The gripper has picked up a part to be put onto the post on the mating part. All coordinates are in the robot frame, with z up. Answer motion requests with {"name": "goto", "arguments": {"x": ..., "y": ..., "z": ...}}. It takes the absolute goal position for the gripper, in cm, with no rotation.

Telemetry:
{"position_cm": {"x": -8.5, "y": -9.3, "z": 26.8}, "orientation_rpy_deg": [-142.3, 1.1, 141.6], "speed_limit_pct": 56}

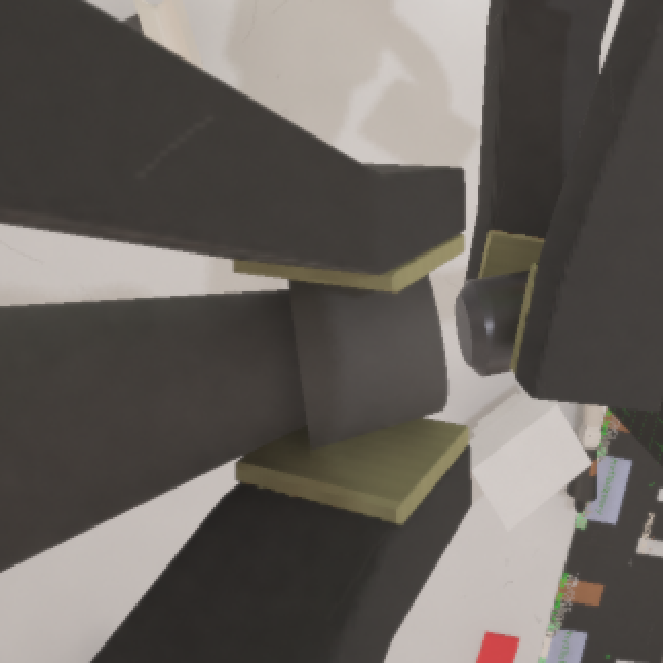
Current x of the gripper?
-8.5

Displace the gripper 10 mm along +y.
{"name": "goto", "arguments": {"x": -8.5, "y": -8.3, "z": 26.8}}

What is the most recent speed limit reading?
56%
